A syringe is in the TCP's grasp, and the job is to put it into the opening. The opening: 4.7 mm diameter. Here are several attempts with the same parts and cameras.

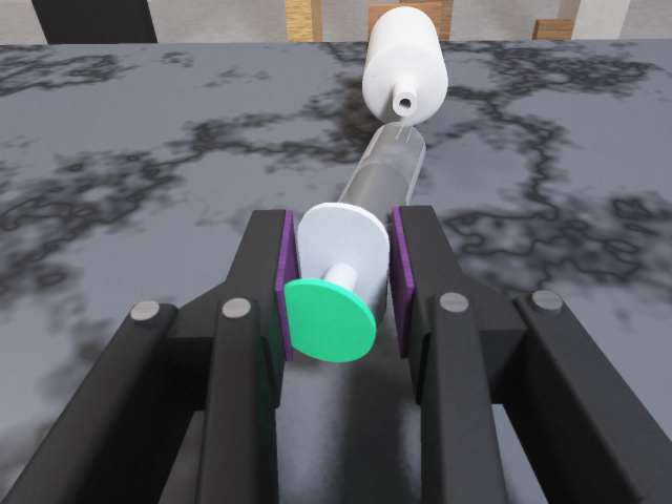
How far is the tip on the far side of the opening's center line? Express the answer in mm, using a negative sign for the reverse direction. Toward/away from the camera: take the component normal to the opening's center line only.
-2.2
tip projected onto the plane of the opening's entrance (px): (406, 98)

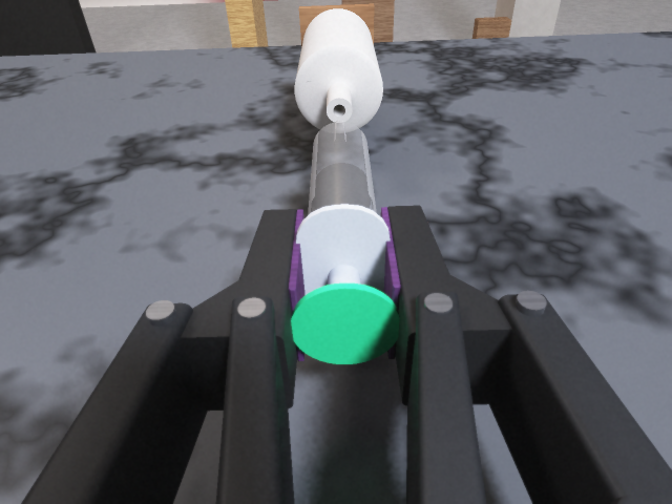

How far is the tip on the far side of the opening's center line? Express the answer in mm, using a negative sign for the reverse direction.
0.0
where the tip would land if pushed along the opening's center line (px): (339, 110)

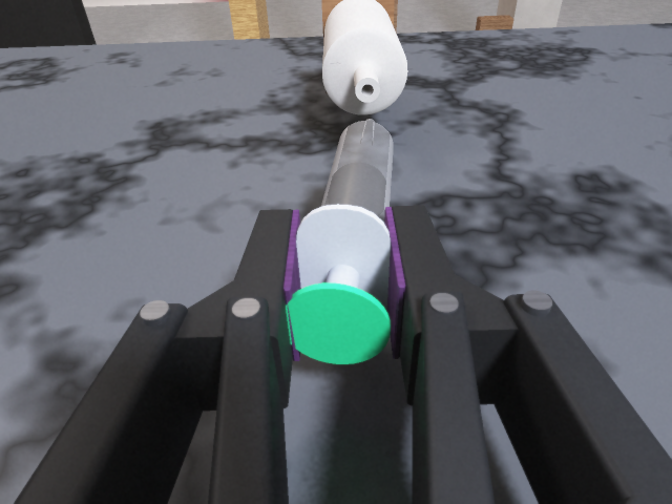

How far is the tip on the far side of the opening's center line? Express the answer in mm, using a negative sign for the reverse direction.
+2.9
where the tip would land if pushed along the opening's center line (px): (366, 97)

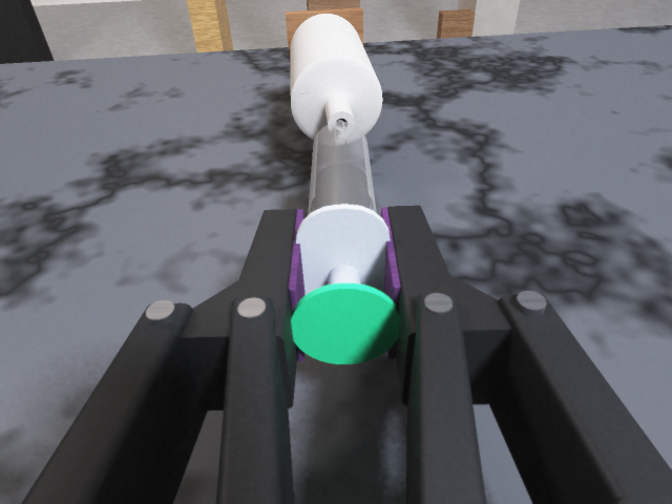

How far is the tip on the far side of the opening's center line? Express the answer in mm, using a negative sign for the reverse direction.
-1.3
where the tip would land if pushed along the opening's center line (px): (339, 121)

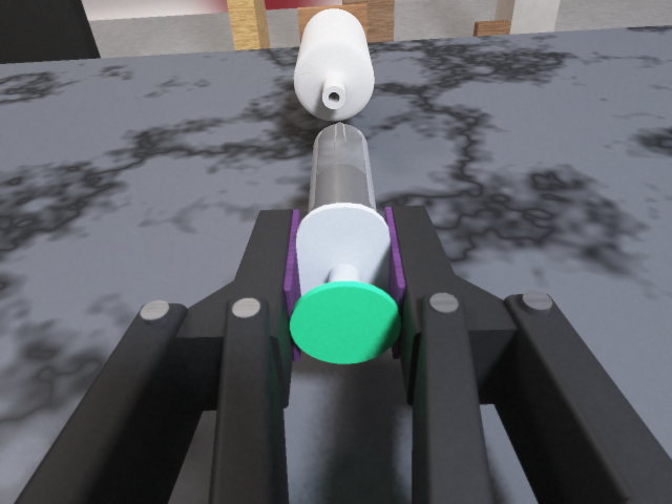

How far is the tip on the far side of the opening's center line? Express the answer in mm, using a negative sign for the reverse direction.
-1.4
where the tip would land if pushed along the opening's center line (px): (338, 94)

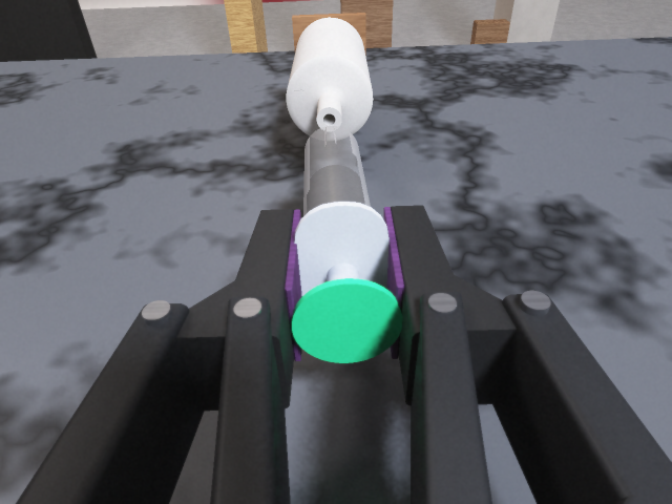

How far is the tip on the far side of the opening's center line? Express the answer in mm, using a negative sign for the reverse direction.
-2.1
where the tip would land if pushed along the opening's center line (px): (329, 114)

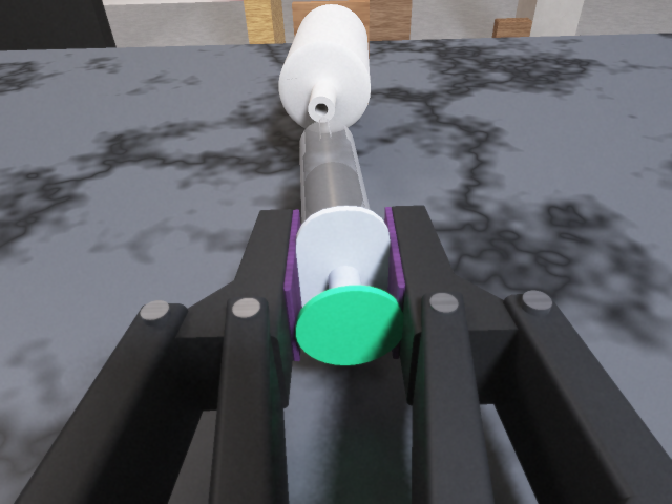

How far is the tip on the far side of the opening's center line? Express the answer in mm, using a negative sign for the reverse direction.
+1.8
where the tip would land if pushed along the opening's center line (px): (324, 115)

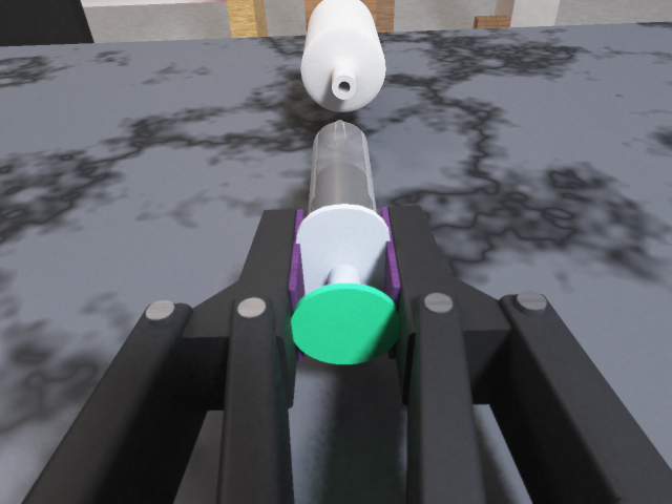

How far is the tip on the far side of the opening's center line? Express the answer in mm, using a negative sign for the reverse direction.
+3.8
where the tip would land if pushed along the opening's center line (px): (338, 97)
